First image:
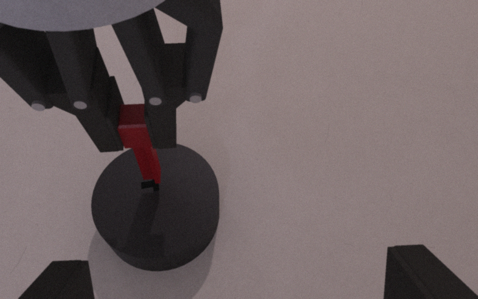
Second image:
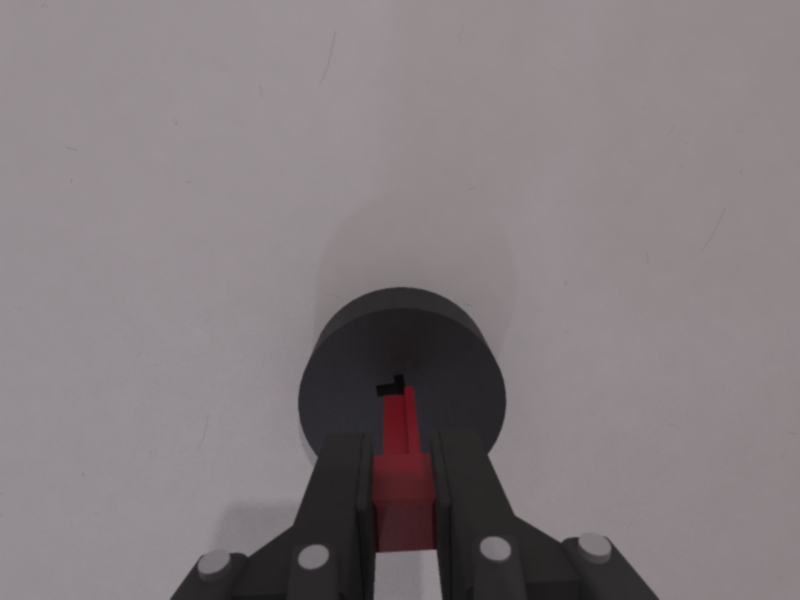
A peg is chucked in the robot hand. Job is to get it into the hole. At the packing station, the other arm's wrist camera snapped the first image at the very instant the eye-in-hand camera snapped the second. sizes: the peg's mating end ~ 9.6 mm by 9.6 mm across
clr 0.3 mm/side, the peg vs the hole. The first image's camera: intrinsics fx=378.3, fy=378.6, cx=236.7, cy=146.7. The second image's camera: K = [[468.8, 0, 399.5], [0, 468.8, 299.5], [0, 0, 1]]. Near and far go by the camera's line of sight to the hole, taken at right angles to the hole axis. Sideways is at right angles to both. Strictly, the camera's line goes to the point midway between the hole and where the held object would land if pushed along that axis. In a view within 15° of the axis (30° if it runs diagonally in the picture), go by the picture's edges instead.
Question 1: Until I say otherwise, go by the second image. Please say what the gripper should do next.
Roll the peg 6° anticlockwise, as seen from its rear end. Move the peg 2.7 mm to the left. Then slide it straight in.
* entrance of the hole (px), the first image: (149, 184)
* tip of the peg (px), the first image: (152, 176)
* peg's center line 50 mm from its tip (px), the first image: (136, 125)
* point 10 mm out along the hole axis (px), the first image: (147, 176)
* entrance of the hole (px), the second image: (390, 389)
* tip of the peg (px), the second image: (399, 400)
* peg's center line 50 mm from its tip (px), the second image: (404, 502)
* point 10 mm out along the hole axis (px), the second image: (390, 403)
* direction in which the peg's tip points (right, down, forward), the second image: [-0.02, -0.26, 0.97]
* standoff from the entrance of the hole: 9.0 mm
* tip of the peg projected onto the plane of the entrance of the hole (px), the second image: (398, 387)
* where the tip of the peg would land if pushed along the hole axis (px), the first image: (154, 183)
